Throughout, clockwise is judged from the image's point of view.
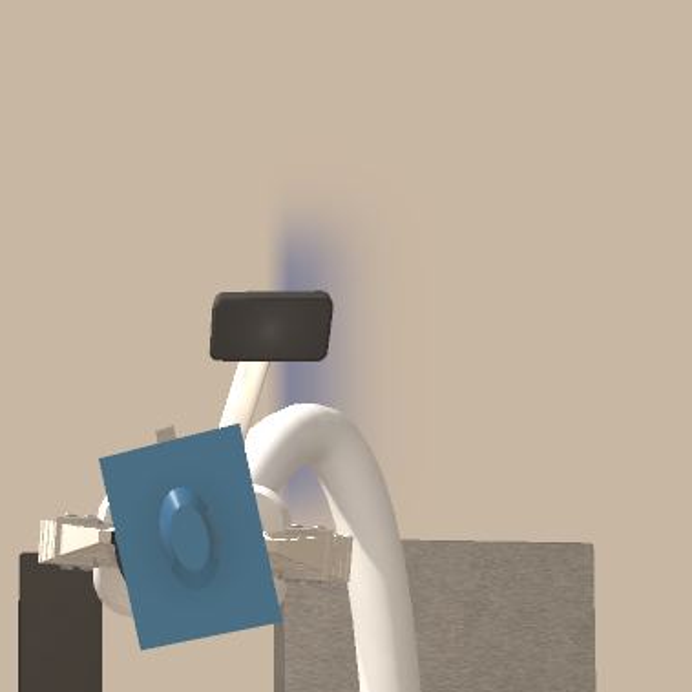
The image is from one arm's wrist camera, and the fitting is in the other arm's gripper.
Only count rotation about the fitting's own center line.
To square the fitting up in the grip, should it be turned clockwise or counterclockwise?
clockwise
